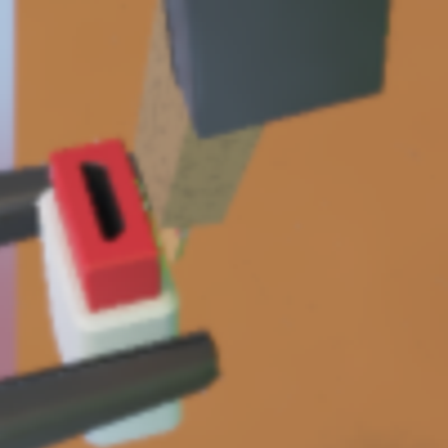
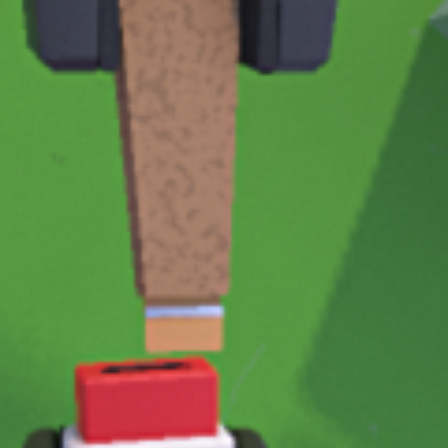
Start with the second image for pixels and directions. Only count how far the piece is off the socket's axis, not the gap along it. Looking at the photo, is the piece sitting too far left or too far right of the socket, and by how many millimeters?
Too far right, 4 mm

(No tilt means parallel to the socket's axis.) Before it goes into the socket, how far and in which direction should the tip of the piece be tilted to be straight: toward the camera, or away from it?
12° away from the camera

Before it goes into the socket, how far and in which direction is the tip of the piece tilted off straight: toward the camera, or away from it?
12° toward the camera

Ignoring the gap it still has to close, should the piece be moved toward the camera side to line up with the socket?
Yes

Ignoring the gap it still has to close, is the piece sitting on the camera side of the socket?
No
